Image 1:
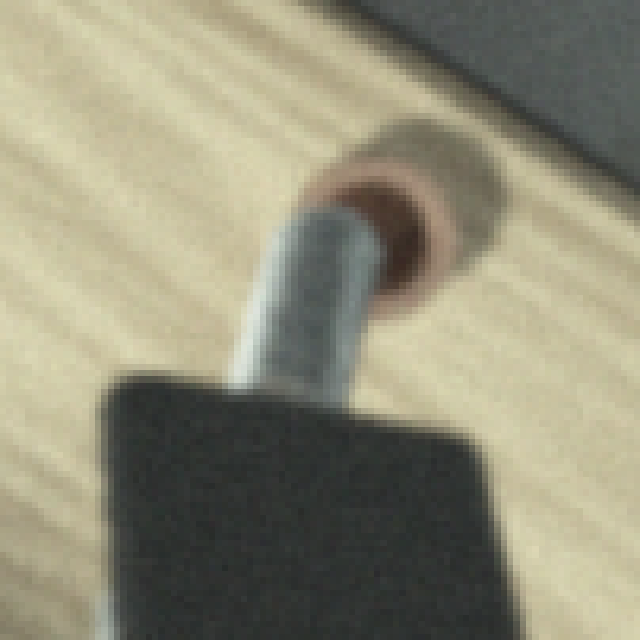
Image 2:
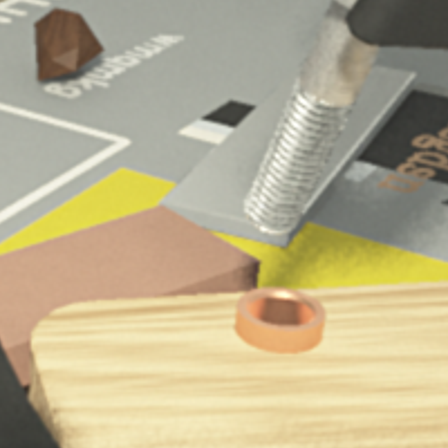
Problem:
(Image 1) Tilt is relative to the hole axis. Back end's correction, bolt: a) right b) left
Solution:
a

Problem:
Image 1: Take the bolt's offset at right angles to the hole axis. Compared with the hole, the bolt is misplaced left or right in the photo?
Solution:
Left

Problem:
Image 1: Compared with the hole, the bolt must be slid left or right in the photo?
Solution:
Right

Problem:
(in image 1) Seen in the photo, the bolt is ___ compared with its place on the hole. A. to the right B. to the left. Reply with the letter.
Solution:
B

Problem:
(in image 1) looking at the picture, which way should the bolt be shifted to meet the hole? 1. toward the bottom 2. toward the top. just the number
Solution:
1

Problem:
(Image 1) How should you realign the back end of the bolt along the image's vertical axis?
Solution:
Tilt it up

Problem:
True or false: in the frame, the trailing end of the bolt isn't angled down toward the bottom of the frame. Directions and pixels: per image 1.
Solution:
False

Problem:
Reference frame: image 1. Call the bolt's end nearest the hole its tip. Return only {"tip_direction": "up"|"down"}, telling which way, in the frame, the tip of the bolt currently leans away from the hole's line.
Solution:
{"tip_direction": "up"}
